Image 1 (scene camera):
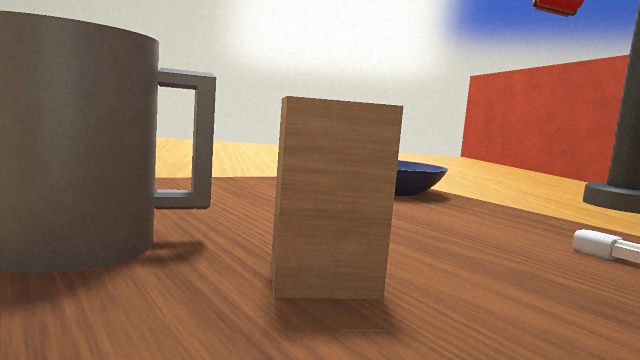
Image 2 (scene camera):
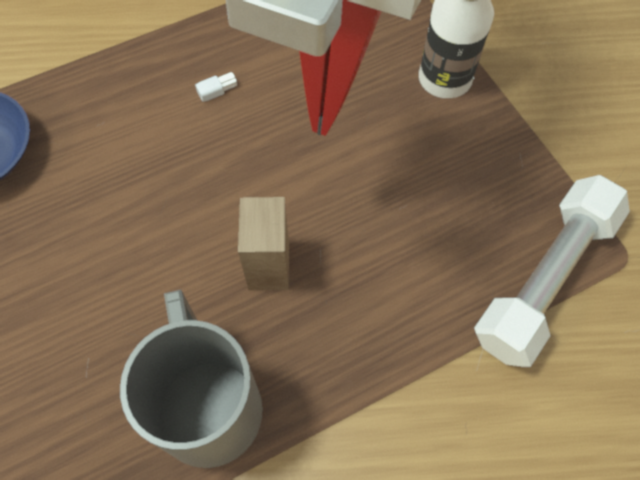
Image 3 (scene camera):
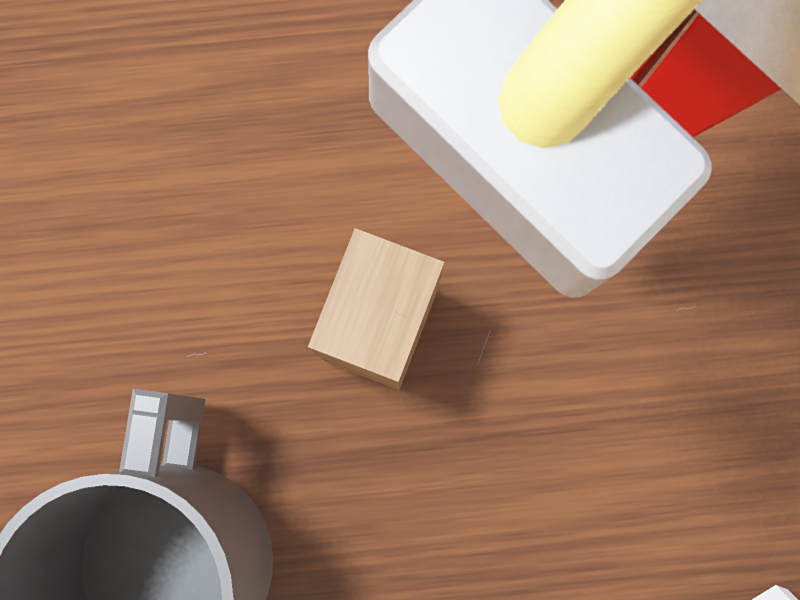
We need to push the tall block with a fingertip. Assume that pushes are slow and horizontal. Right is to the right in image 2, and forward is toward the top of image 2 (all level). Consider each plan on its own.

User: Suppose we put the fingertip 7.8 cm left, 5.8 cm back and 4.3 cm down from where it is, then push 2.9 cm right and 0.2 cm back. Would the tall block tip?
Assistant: Yes.

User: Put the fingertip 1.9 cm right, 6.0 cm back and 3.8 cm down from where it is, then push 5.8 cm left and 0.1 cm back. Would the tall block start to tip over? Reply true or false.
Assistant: true

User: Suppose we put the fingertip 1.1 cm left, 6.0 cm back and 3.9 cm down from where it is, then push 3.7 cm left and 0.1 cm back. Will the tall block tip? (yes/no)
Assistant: yes
